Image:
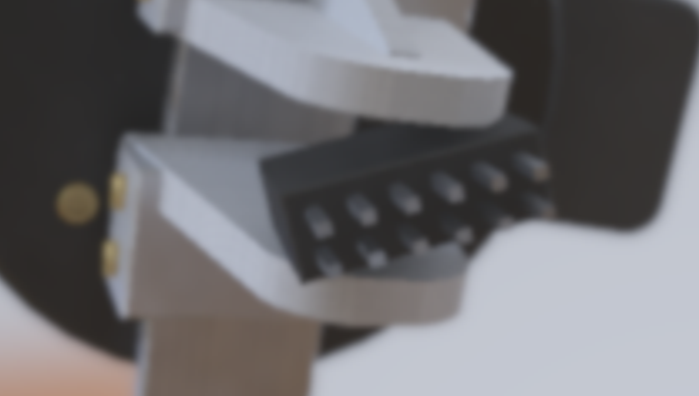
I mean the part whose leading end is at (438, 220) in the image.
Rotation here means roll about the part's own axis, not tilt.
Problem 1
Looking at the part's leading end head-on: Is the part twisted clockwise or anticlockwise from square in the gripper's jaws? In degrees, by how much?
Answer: 21° anticlockwise
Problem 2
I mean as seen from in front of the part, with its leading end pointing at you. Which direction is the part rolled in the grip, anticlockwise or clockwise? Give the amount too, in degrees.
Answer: 21° anticlockwise
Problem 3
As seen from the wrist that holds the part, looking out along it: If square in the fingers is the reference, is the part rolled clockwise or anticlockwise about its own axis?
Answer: Clockwise
